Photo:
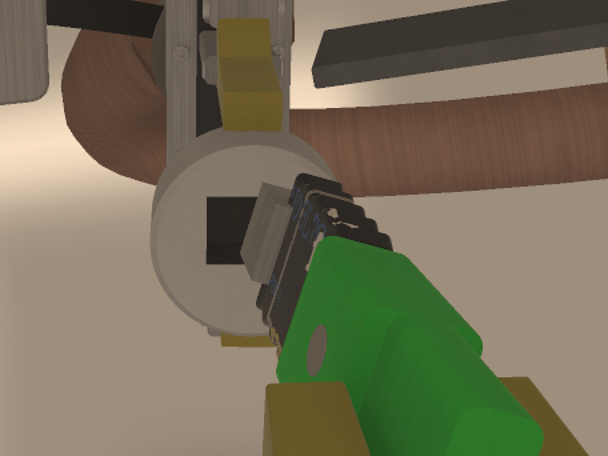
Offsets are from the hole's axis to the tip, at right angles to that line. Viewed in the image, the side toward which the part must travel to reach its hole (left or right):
Left
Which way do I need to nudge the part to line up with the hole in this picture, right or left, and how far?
Left, 8 mm
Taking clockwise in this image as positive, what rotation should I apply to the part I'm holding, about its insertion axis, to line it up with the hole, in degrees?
-16.9°
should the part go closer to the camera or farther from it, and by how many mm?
farther from the camera, 8 mm
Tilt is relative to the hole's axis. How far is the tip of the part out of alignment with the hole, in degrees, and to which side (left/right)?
5.0 degrees, left
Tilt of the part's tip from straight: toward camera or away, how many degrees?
Away, 3.1°
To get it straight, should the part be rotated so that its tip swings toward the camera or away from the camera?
Toward the camera
